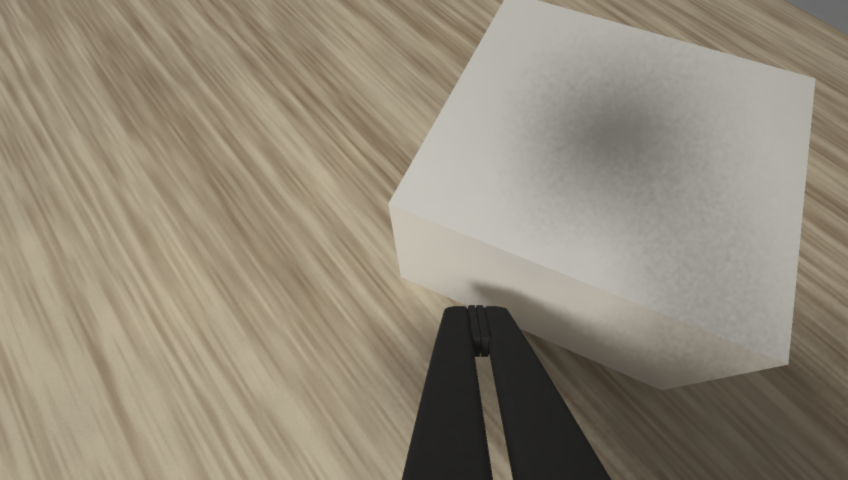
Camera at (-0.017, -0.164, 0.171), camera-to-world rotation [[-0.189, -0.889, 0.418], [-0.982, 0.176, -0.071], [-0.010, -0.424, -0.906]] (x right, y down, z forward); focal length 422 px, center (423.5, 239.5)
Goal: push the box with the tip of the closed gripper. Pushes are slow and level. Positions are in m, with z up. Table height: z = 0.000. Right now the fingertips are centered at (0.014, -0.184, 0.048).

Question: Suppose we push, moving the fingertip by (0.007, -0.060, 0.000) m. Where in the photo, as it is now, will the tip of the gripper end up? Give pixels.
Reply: (656, 257)

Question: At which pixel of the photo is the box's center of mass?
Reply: (584, 189)

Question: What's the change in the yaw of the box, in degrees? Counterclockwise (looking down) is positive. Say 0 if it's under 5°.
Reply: 24

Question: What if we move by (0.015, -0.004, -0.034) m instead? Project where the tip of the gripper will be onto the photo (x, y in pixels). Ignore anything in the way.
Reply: (467, 297)

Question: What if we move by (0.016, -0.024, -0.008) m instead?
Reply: (530, 261)

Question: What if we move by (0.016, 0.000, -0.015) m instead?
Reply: (459, 279)
